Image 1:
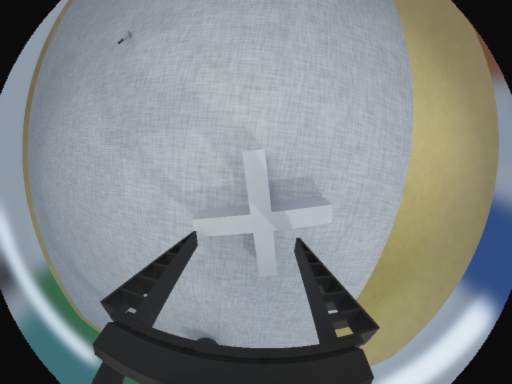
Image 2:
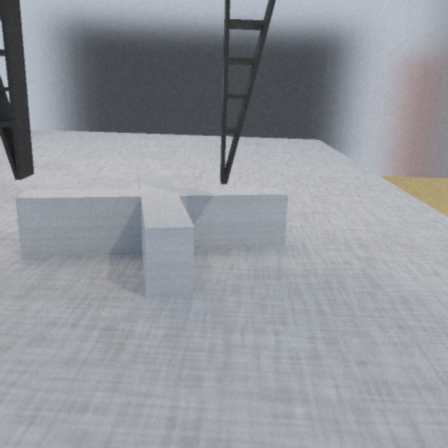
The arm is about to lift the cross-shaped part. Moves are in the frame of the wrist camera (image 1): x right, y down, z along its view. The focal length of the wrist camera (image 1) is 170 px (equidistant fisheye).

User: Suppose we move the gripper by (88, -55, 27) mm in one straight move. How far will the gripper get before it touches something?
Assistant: About 28 mm

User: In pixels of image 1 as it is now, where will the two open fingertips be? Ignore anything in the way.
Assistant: (278, 186) and (355, 191)

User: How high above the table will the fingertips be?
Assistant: 2 mm
